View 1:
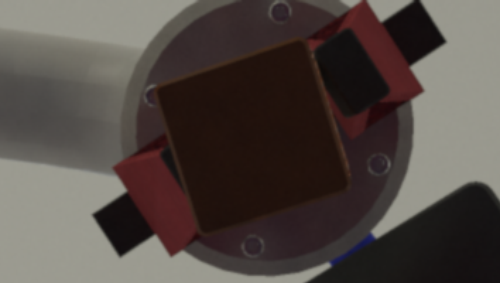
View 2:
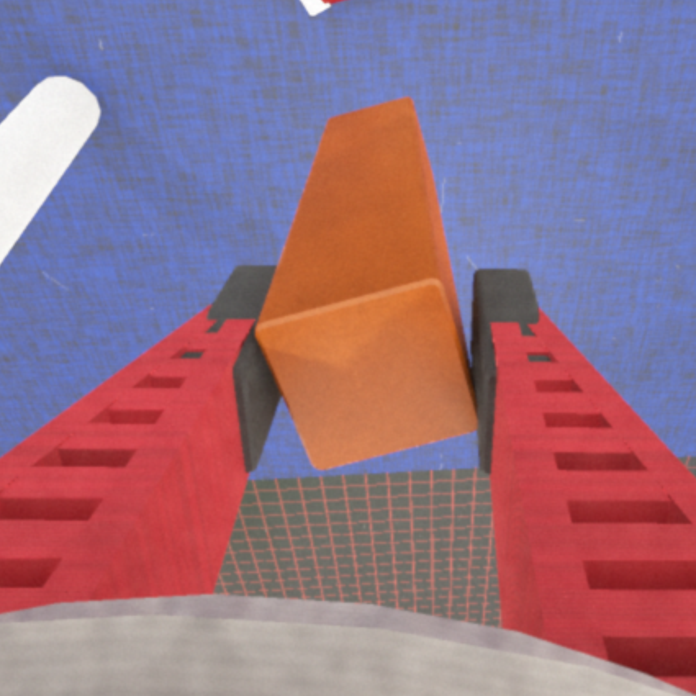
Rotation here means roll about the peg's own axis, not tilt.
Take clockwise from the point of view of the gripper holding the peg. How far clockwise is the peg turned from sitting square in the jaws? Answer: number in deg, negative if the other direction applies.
-15
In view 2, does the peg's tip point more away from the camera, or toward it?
away
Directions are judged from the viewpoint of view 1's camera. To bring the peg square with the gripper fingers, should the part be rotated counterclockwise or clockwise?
counterclockwise
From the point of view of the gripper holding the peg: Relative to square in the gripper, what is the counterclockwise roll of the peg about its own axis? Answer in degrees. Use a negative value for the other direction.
15
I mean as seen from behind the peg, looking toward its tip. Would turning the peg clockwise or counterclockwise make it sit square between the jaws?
clockwise
